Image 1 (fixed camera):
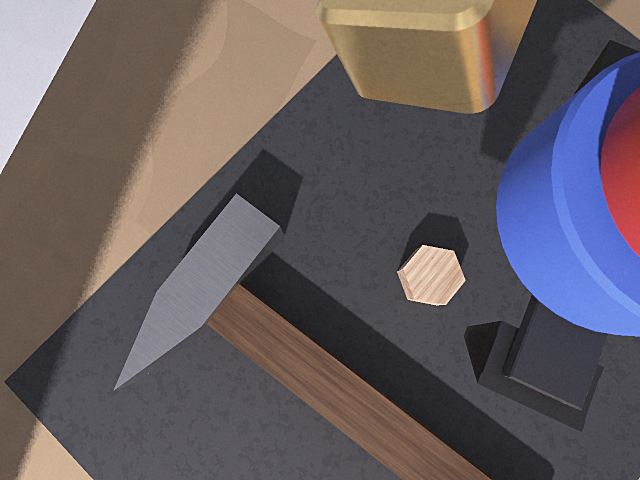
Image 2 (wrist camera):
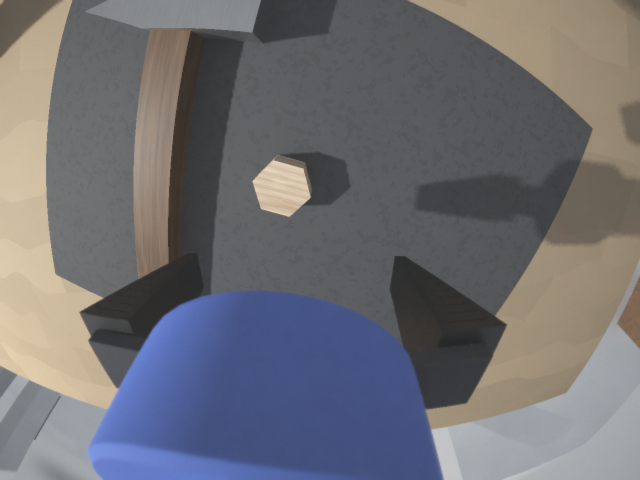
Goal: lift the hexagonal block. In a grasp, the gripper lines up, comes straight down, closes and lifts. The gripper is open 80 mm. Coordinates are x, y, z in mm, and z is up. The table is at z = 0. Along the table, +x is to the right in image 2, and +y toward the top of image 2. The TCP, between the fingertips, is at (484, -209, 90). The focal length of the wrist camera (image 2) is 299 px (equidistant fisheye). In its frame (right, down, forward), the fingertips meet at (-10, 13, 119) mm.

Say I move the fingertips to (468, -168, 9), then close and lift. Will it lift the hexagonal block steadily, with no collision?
No

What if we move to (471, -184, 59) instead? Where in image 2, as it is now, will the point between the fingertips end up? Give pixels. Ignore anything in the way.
(268, 190)

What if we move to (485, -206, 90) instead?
(294, 265)

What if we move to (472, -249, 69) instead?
(277, 315)

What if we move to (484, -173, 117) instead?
(280, 208)

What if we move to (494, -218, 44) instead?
(317, 242)

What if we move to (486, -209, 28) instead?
(305, 216)

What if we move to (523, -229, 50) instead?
(370, 265)

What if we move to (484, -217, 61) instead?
(299, 254)
